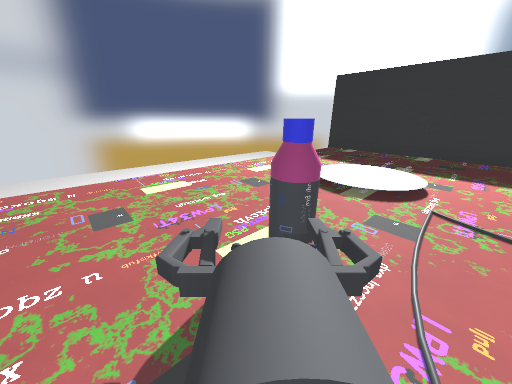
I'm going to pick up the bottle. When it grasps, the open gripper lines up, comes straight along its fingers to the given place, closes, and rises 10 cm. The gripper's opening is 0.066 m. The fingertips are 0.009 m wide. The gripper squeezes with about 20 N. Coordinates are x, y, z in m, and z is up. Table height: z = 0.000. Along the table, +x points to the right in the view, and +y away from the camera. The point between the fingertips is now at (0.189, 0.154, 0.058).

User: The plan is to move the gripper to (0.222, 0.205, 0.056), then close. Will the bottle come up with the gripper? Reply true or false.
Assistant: true

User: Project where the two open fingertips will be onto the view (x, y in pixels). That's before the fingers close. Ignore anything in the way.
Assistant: (262, 201) and (327, 201)

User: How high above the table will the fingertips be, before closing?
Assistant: 0.056 m
